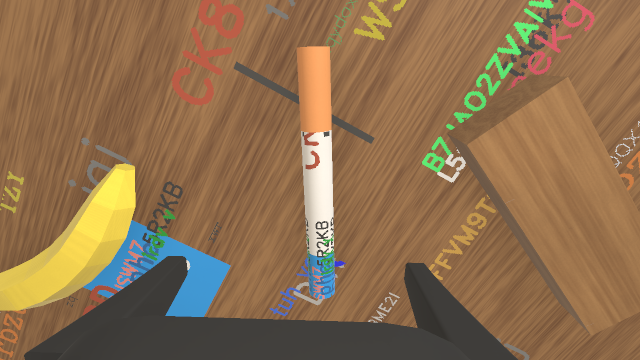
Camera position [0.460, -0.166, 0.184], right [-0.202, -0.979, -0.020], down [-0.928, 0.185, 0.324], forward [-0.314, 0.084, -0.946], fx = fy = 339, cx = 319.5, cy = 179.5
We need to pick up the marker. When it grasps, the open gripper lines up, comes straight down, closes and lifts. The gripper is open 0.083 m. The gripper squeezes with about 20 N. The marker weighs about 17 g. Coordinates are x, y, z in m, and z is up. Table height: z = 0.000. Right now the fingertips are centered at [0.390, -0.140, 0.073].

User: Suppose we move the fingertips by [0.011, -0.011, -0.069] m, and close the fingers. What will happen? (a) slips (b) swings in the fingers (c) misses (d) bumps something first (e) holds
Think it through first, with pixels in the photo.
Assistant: Open fingertips: [247, 176] and [396, 180]
Their height above the table: 0.004 m
Way in: clear.
The fingers overlap it by 0.012 m from their tips.
Width at the pads: 0.015 m
Once gripped, the pads press on it head-on.
Weight: about 17 g
Center of mass: [318, 183], 0.002 m horizontally from the middle of where it's gripped
The pads can hold that.
Answer: e

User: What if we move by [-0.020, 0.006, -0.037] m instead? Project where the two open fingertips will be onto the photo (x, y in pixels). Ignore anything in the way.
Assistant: [218, 259] and [382, 264]

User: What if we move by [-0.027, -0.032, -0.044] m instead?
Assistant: [295, 252] and [455, 257]
